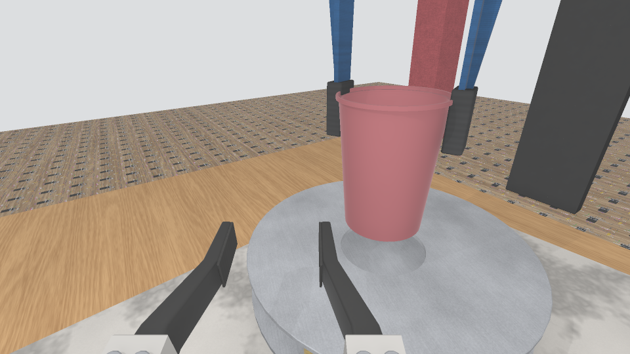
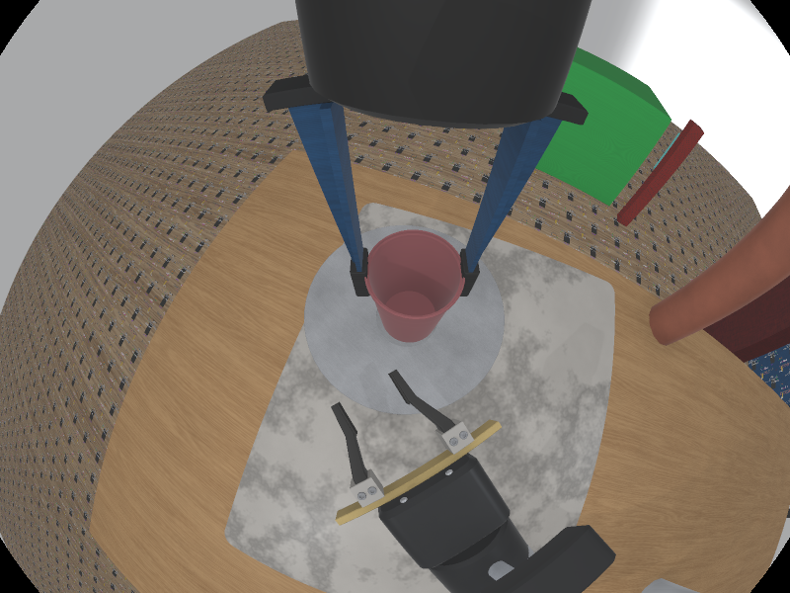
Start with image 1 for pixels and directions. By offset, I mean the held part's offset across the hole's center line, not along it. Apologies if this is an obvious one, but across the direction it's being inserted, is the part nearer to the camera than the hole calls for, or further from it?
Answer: nearer
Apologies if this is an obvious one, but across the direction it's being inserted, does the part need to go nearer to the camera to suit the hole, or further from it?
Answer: further
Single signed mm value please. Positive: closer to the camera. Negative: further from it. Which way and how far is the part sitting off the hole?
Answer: 8.2
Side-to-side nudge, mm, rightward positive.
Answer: 1.9 mm
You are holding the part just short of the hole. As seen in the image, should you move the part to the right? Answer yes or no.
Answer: Yes
